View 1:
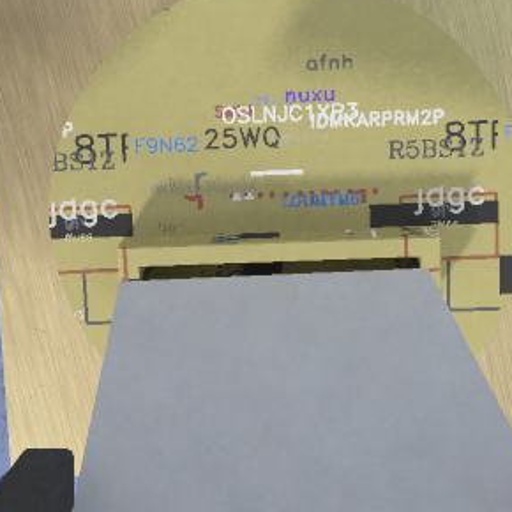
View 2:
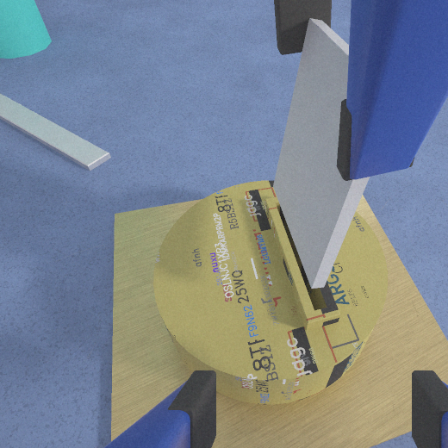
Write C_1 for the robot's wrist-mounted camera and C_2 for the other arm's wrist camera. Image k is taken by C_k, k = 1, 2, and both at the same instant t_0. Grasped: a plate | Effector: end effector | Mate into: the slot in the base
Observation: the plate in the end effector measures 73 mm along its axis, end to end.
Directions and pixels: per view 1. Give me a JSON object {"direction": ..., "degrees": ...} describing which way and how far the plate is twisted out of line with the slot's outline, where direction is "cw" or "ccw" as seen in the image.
{"direction": "cw", "degrees": 2}
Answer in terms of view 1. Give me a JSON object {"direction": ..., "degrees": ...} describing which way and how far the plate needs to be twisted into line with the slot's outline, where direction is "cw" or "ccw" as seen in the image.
{"direction": "ccw", "degrees": 2}
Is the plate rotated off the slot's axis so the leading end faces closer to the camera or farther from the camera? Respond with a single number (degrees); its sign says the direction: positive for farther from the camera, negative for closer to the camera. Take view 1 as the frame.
-10
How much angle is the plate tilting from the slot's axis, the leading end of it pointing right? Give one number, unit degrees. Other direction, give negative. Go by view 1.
-6
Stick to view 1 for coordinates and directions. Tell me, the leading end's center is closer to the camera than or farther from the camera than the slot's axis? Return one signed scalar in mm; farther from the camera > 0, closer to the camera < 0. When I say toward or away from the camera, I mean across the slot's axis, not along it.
-2.6
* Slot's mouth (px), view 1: [280, 273]
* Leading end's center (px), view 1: [276, 285]
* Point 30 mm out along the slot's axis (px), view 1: [277, 330]
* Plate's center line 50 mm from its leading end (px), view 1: [306, 475]
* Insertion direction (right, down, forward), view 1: [0.00, -0.10, 0.99]
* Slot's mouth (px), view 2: [298, 249]
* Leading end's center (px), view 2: [295, 230]
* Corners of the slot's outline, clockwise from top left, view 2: [275, 203], [285, 201], [327, 307], [314, 310]
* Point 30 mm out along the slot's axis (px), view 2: [303, 204]
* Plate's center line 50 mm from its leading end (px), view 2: [326, 121]
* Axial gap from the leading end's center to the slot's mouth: 14.8 mm
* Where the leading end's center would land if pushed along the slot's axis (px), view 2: [293, 251]
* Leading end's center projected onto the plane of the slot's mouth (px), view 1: [278, 261]
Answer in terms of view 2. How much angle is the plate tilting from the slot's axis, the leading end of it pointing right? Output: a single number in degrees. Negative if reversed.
-8
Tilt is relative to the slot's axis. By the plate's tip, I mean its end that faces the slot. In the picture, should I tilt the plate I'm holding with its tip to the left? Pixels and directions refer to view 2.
No
